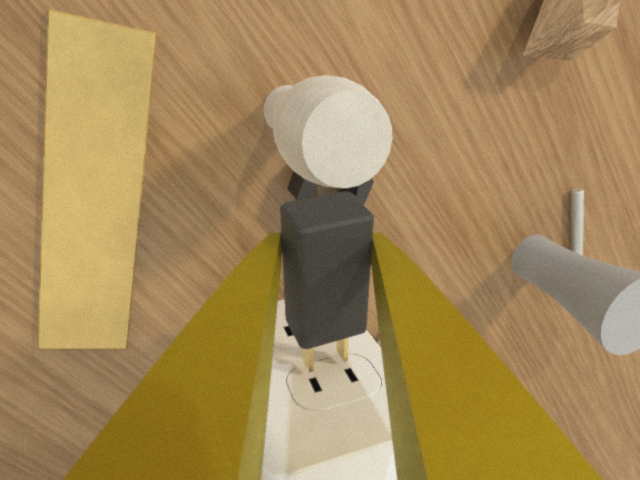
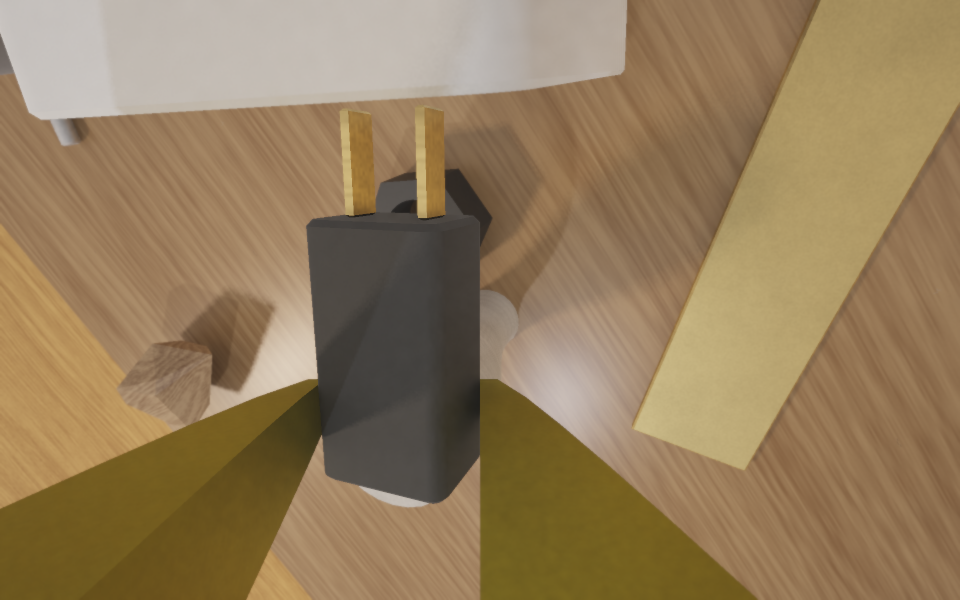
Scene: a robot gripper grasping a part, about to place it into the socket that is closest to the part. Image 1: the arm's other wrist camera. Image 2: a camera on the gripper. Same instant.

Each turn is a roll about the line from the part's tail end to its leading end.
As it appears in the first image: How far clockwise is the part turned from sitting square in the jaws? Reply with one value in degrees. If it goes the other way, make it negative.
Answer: -22

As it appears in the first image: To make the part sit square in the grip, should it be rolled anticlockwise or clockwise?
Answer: Clockwise

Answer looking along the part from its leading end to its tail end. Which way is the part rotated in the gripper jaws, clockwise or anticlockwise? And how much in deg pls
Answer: 22 degrees clockwise

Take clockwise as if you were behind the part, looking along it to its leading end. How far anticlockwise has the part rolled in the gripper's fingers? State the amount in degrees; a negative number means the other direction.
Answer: 22
